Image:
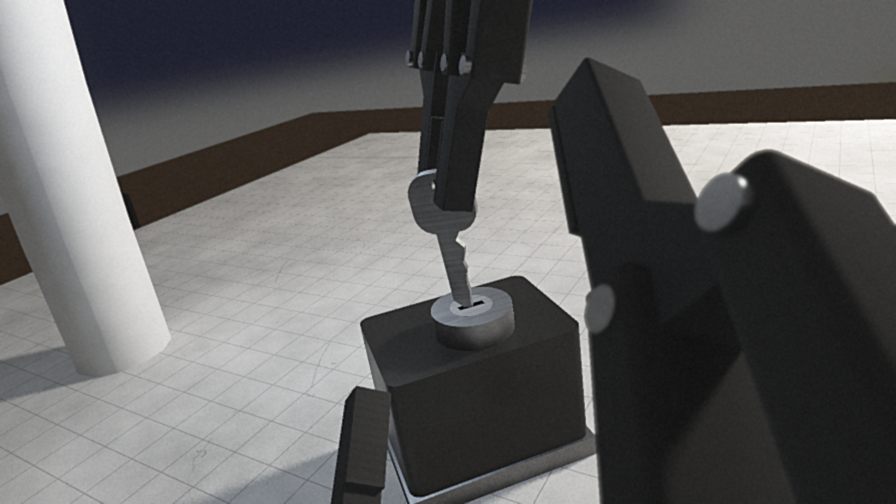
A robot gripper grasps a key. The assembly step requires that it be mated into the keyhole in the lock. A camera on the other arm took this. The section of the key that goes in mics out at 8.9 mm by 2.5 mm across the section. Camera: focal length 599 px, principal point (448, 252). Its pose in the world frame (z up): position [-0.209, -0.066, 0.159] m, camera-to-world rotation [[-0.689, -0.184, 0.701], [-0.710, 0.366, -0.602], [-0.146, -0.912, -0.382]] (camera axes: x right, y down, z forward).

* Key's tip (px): (468, 305)
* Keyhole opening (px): (471, 305)
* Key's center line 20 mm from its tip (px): (455, 252)
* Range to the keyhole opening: 20.7 cm
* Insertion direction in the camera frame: [0.15, 0.91, 0.38]
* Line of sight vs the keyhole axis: 62.1 degrees
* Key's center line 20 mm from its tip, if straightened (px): (460, 250)
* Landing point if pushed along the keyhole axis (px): (470, 311)
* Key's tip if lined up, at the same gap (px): (470, 298)

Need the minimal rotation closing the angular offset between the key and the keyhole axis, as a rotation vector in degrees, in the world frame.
[5, -2, 0]

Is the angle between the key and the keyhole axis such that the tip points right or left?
Right

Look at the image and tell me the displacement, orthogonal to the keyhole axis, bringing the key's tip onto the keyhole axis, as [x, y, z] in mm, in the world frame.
[2.8, -3.4, 0.0]

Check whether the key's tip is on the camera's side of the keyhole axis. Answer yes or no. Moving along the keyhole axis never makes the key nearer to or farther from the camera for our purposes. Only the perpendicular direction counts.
Yes

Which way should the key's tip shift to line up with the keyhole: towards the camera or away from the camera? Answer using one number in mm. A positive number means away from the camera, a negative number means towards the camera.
4.4

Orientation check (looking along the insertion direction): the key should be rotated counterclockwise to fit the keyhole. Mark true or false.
True

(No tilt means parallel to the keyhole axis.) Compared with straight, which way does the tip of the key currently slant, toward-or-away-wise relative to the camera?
Away from the camera

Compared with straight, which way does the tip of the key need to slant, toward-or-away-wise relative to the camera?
Toward the camera

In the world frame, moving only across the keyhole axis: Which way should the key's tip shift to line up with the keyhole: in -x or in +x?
+x

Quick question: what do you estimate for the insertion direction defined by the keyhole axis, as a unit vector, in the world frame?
[0.00, 0.00, -1.00]

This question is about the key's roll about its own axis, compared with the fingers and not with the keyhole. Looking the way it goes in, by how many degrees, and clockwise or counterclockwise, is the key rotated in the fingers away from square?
It's rotated 31.2° clockwise away from square.

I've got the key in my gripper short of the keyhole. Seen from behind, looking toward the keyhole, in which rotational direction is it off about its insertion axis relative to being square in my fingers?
Clockwise
